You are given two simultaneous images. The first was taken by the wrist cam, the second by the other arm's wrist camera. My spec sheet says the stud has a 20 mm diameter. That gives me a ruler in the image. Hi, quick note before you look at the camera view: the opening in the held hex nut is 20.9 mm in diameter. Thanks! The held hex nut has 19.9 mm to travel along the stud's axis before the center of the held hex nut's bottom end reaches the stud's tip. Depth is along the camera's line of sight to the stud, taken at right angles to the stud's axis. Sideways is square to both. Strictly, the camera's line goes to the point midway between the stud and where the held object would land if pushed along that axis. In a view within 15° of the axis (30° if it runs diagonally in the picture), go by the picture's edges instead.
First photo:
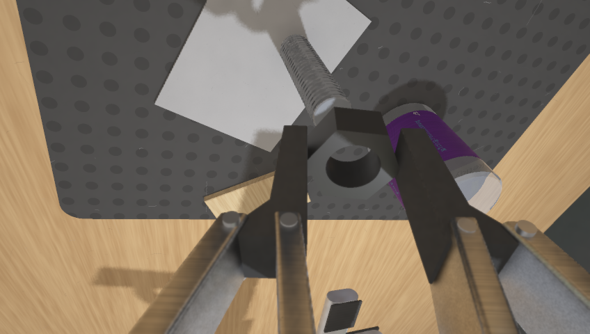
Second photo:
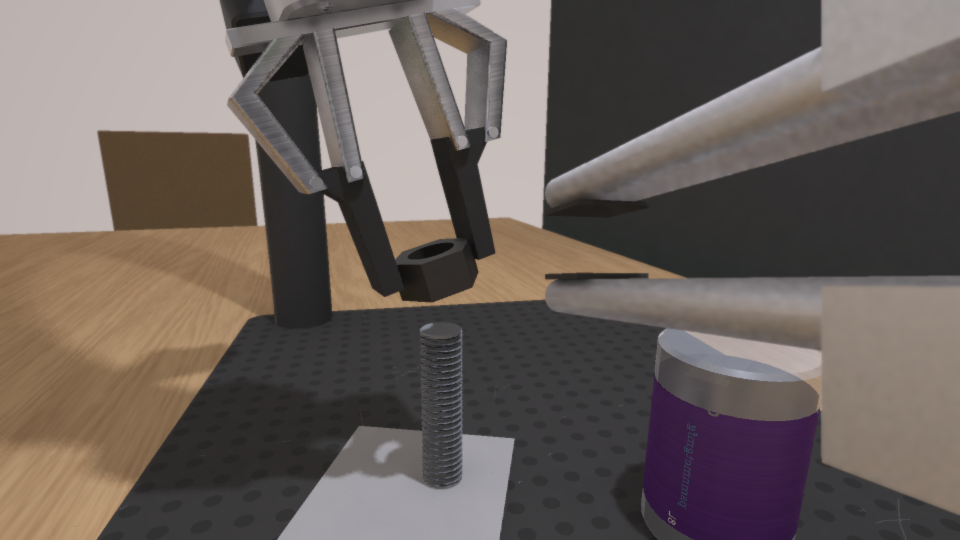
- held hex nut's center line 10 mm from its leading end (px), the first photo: (351, 156)

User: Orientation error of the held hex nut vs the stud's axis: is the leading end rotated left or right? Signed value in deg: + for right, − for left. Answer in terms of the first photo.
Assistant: +12

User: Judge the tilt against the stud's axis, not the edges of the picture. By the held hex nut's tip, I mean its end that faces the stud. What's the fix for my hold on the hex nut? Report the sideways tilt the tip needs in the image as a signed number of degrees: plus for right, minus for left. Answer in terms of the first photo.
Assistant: -12°
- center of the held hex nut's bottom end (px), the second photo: (441, 286)

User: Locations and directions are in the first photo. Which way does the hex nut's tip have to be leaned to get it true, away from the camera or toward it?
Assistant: Toward

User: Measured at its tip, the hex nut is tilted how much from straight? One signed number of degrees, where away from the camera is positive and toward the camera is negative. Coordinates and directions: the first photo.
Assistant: +10°
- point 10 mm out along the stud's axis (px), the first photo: (340, 128)
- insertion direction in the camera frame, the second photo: [-0.01, 0.97, 0.25]
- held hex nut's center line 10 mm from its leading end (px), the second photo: (435, 265)
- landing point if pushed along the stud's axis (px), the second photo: (441, 328)
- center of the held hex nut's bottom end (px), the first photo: (348, 142)
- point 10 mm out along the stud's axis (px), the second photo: (440, 307)
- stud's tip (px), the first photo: (333, 115)
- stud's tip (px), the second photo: (441, 328)
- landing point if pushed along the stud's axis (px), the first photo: (333, 116)
